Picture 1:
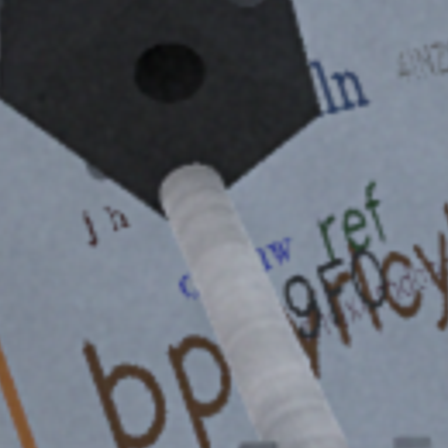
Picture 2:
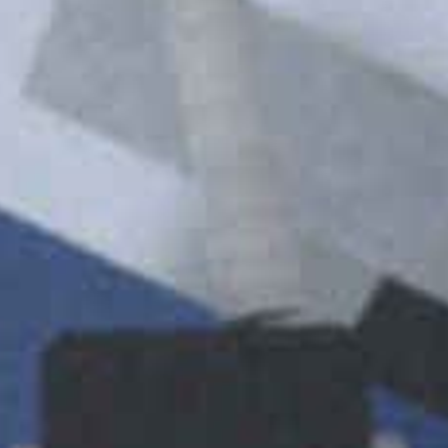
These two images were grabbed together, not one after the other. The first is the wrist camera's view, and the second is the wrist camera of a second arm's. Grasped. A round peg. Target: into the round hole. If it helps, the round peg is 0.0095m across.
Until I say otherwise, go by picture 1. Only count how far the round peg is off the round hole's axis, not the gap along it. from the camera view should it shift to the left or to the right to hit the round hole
to the left
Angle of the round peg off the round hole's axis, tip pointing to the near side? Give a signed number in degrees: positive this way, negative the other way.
0
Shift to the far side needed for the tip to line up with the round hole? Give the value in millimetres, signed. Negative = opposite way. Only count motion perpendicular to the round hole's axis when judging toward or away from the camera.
-20
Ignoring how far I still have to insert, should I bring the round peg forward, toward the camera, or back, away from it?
I should bring it forward.
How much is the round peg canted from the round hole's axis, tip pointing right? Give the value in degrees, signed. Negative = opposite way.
-11
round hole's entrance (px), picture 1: [169, 73]
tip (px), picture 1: [191, 190]
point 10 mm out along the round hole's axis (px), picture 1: [174, 115]
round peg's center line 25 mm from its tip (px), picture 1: [239, 300]
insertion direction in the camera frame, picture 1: [-0.18, -0.66, 0.73]
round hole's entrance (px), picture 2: [151, 328]
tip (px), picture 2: [264, 316]
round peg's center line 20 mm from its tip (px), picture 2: [234, 146]
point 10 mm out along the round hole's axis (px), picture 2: [149, 228]
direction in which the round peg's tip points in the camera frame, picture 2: [0.18, 0.97, -0.19]
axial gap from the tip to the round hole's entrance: 1 mm
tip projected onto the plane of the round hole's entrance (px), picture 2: [264, 325]
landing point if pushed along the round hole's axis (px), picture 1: [190, 186]
